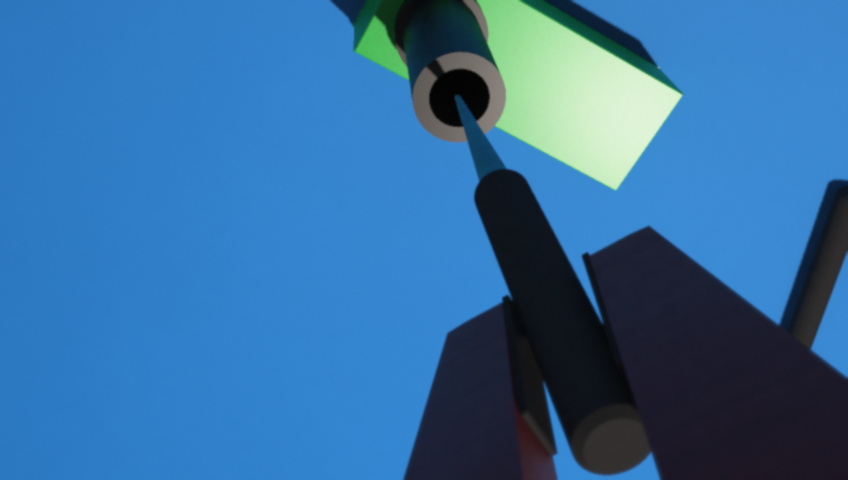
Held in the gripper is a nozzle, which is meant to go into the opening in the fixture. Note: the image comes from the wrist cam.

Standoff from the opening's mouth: 2.1 mm
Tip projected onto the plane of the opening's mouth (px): [456, 94]
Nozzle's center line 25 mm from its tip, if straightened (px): [470, 142]
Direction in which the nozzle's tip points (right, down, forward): [-0.12, -0.44, 0.89]
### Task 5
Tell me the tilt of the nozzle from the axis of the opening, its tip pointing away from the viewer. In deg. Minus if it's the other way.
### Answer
-1
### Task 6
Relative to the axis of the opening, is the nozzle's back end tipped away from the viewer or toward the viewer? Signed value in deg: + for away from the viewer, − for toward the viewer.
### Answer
1
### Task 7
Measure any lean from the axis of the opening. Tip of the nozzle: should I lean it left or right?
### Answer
Right.
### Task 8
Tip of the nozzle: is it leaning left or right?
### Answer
Left.
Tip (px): [457, 97]
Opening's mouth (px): [459, 98]
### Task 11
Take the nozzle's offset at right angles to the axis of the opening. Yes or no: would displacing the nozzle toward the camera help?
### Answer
No
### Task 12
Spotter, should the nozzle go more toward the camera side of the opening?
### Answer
No
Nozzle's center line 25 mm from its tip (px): [478, 142]
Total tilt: 3°
